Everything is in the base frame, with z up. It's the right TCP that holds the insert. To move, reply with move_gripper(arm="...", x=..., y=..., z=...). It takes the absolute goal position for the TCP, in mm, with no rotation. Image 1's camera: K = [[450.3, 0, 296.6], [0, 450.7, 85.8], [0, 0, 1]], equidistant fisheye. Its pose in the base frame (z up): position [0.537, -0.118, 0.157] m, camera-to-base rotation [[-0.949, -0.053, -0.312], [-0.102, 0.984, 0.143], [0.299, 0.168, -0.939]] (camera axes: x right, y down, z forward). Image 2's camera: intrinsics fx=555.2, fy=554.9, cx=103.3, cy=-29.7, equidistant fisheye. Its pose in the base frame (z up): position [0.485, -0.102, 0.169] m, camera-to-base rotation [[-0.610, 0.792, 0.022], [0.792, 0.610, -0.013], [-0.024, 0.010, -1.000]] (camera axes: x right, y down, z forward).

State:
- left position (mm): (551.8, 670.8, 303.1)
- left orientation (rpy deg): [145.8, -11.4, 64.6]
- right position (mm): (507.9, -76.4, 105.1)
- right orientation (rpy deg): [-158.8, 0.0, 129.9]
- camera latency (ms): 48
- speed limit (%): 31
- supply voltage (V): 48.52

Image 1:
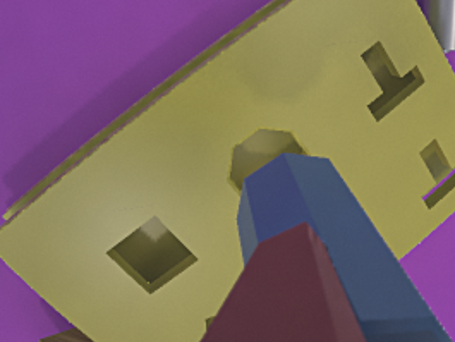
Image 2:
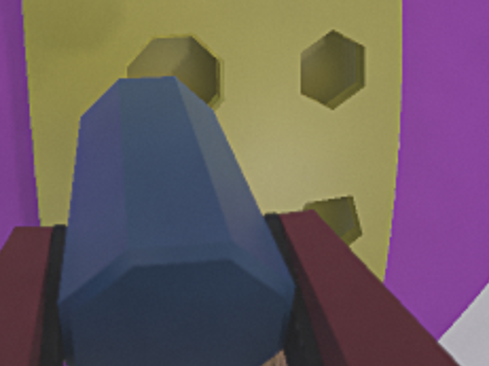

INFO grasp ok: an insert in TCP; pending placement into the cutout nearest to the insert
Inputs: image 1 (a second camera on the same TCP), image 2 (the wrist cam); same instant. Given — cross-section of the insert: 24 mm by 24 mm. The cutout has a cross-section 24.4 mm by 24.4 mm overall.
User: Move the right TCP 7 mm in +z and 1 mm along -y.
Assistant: move_gripper(arm="right", x=507.9, y=-77.4, z=112.1)
